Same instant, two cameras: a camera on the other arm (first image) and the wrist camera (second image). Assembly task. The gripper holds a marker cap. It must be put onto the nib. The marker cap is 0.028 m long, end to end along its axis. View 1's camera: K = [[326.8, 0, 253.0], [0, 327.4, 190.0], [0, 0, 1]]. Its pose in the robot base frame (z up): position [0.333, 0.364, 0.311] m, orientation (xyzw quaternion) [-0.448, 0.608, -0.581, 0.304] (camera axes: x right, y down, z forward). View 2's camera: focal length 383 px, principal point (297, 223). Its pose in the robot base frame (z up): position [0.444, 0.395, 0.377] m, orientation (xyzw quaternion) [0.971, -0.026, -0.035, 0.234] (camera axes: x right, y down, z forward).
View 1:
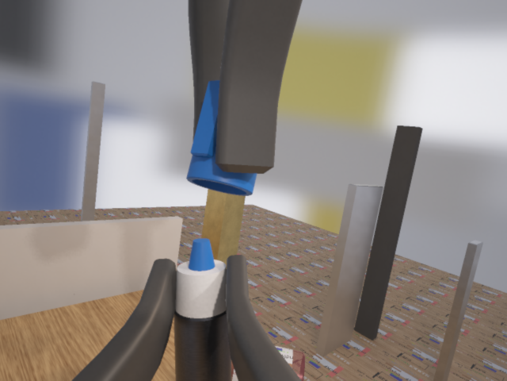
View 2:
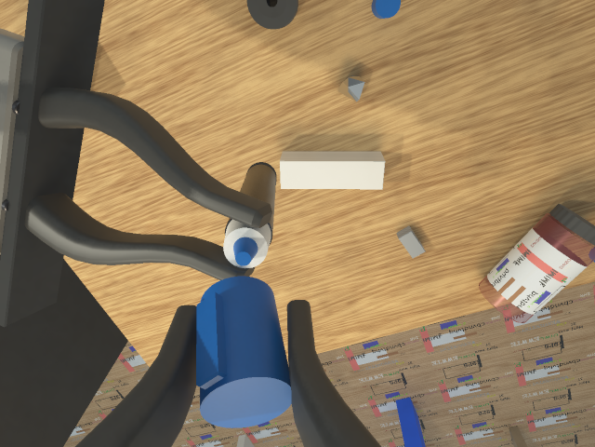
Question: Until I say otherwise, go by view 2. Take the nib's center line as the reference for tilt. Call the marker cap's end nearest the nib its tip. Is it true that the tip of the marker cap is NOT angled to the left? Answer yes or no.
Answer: no
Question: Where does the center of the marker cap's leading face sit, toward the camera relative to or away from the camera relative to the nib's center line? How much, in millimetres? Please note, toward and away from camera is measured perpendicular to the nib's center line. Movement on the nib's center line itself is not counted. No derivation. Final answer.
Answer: Away, 5.4 mm
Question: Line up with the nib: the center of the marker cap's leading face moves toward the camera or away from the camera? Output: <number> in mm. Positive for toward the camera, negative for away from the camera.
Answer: 5.4
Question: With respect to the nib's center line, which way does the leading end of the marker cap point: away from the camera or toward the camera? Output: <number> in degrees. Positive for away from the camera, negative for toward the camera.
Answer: -15
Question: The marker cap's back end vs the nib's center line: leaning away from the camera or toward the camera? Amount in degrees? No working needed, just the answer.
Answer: Away, 15 degrees
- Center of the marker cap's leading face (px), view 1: (219, 187)
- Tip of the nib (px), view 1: (201, 240)
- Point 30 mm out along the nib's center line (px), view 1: (199, 133)
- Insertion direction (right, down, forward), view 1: [0.00, 0.99, 0.10]
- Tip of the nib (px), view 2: (243, 258)
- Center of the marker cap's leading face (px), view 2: (237, 301)
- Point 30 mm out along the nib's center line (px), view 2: (230, 316)
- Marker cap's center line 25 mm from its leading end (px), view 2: (246, 390)
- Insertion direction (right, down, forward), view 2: [-0.04, -0.34, 0.94]
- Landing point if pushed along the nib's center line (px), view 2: (243, 275)
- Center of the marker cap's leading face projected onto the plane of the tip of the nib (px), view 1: (220, 238)
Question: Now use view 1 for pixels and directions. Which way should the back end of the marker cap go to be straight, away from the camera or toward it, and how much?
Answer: Toward the camera, 13 degrees.
